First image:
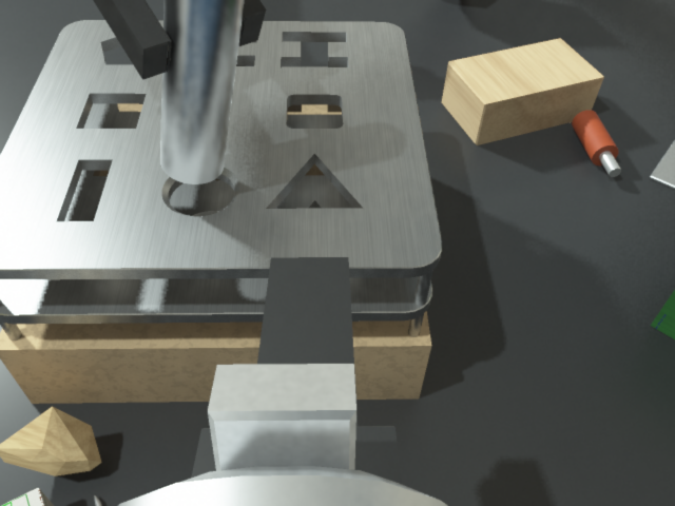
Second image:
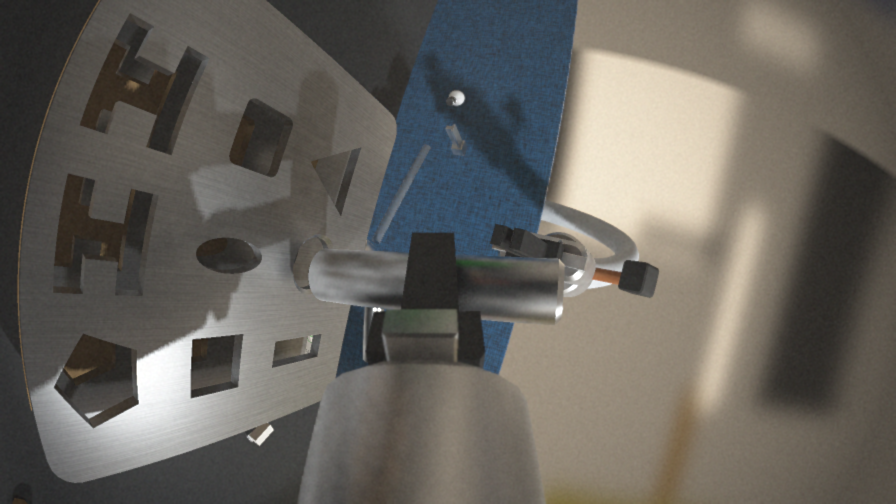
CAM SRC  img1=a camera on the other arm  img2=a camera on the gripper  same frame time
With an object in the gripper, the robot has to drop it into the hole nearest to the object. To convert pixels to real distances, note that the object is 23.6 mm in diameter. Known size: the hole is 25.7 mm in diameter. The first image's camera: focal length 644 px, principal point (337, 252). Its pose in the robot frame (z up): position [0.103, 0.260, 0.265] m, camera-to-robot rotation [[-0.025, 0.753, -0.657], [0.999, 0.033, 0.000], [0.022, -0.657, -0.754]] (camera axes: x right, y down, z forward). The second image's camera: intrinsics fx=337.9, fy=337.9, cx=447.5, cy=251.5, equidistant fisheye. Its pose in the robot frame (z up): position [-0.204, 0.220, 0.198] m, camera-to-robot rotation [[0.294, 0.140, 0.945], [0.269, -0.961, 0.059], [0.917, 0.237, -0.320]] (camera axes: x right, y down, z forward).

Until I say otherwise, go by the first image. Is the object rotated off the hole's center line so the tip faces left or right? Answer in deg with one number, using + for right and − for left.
-11

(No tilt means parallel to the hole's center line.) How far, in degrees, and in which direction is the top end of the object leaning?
11° to the right

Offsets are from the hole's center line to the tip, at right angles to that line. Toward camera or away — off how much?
4.0 mm away from the camera.

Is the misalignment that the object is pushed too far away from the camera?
Yes

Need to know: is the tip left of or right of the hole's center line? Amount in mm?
1.6 mm left

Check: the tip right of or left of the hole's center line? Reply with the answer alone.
Left
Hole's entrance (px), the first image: (200, 189)
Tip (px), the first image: (192, 166)
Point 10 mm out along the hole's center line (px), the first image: (197, 169)
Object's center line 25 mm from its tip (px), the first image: (196, 113)
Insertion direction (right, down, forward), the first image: [-0.02, 0.66, 0.75]
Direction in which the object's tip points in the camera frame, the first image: [-0.22, 0.65, 0.73]
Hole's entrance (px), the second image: (315, 264)
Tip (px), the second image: (322, 274)
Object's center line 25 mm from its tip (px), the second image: (368, 278)
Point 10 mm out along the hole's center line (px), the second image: (330, 270)
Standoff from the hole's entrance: 8.5 mm
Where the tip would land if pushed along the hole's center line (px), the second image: (309, 269)
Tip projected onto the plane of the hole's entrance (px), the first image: (195, 183)

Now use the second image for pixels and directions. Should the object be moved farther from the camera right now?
Yes

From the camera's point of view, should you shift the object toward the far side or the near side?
The far side
